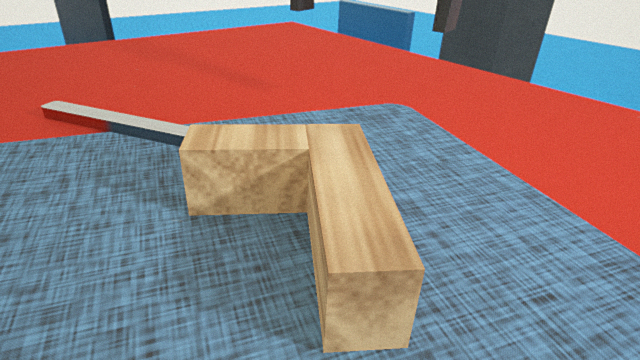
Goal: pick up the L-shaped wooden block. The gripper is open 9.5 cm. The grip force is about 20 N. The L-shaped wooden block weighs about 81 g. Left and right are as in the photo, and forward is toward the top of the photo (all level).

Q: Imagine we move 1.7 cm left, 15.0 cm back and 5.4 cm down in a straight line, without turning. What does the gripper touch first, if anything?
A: The L-shaped wooden block
